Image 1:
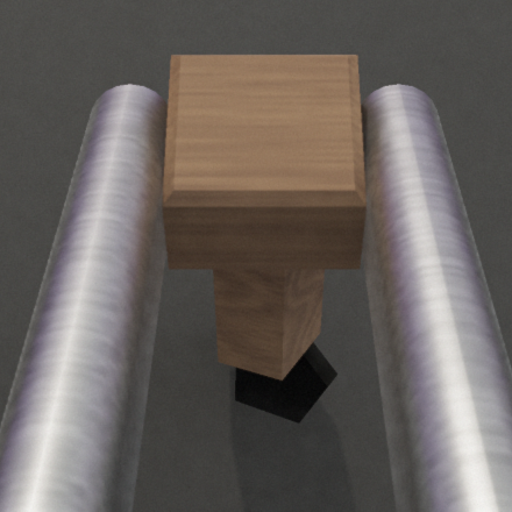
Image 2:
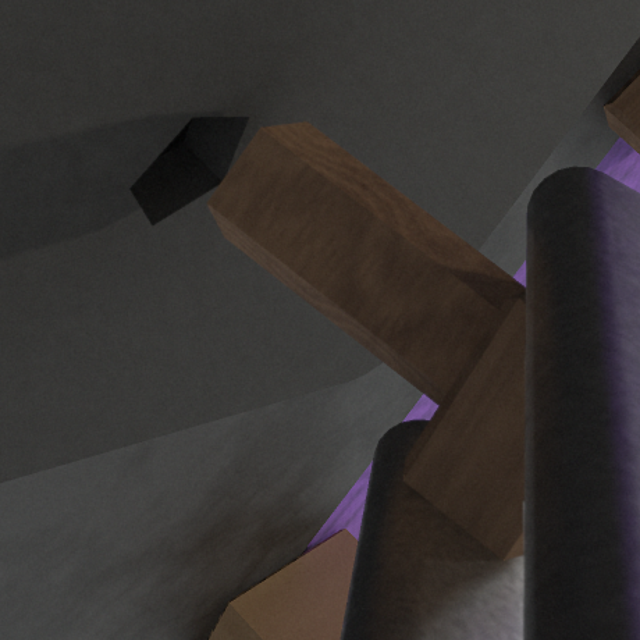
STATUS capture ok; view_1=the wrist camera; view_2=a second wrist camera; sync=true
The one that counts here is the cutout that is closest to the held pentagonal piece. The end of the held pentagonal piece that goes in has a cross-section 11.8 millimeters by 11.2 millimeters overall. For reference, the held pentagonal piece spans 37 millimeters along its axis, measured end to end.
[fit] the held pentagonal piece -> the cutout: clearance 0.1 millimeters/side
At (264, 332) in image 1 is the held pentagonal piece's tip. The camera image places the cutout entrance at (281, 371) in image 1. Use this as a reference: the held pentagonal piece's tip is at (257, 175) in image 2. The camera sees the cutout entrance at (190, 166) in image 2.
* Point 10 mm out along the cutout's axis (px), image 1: (291, 332)
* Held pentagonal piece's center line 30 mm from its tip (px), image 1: (264, 166)
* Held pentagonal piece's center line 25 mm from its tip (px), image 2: (495, 360)
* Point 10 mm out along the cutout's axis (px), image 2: (271, 249)
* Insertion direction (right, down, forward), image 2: [-0.70, -0.68, 0.22]
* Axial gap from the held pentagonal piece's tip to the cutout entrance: 4 mm
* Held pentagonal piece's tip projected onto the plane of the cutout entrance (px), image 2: (224, 143)
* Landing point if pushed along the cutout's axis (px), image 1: (261, 348)
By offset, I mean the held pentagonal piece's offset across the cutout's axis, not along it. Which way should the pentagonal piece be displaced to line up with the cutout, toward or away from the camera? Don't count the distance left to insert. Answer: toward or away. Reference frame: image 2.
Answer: toward
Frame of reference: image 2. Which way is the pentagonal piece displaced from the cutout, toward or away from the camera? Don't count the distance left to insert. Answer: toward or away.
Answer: away
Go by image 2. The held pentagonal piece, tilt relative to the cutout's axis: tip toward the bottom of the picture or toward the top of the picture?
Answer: Down
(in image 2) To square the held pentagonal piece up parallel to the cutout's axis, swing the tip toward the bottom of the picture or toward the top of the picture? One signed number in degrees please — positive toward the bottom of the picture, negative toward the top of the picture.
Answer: -7
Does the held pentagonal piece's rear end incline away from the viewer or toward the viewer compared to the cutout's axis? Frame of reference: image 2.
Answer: Away
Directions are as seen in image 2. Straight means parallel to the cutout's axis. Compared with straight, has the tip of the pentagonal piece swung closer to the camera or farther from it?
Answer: closer
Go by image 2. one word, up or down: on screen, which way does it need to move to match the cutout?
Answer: down
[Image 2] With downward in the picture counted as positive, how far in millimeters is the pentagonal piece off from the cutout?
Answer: -3 mm
